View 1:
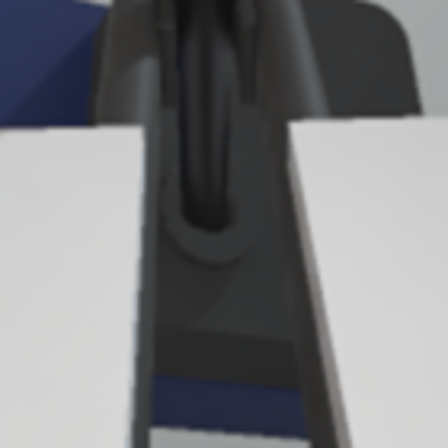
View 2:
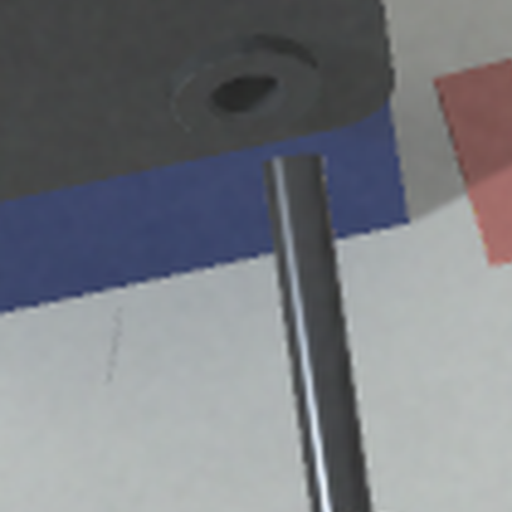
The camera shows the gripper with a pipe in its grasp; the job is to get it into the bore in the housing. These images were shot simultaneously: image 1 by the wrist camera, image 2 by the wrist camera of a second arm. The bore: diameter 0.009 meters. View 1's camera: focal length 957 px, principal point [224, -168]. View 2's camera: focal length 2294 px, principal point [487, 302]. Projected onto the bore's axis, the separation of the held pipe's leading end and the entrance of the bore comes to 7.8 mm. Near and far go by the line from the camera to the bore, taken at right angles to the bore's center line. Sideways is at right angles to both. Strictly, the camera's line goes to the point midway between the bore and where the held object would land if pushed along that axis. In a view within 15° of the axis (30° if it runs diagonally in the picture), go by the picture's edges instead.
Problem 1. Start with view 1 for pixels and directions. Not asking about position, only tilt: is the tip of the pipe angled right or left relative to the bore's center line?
Right
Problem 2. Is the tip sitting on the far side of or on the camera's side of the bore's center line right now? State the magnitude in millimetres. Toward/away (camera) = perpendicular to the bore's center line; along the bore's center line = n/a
6.4 mm to the camera's side
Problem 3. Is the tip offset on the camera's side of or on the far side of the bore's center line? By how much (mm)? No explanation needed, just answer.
6.4 mm to the camera's side
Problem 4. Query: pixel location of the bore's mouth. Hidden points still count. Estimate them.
[212, 207]
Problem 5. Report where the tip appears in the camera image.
[203, 207]
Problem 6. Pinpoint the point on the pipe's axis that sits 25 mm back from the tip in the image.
[204, 127]
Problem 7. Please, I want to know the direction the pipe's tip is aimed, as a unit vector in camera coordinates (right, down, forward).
[-0.02, 0.76, 0.65]
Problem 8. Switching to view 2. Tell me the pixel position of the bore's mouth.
[247, 98]
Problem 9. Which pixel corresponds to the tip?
[292, 160]
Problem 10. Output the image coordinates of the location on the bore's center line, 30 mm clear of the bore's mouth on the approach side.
[287, 292]
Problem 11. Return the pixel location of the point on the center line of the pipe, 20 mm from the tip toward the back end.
[312, 306]
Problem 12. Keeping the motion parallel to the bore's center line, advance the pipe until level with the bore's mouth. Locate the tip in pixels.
[281, 112]
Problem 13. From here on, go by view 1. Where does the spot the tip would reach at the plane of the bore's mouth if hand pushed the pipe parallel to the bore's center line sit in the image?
[187, 225]
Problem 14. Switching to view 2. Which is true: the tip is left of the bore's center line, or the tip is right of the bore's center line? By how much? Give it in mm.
4.1 mm right
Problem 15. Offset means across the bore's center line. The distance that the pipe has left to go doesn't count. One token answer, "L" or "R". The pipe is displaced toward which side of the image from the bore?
R
